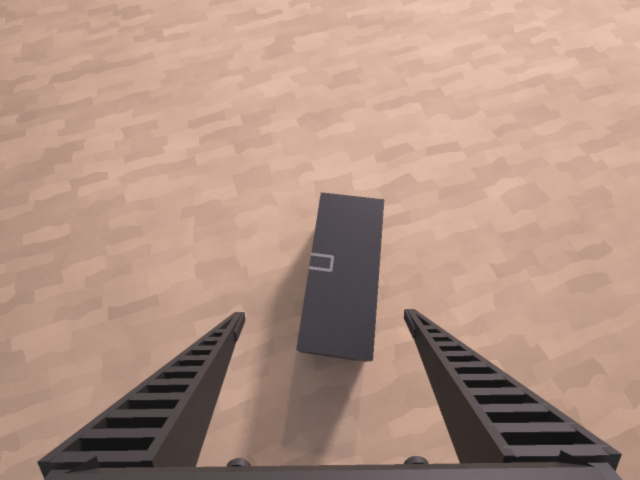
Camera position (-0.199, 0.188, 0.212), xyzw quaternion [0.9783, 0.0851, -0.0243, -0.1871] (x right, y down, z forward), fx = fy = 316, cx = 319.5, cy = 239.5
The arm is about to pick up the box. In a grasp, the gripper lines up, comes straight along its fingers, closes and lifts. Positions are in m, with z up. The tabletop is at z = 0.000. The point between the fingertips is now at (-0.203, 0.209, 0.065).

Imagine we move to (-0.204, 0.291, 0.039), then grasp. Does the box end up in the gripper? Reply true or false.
false
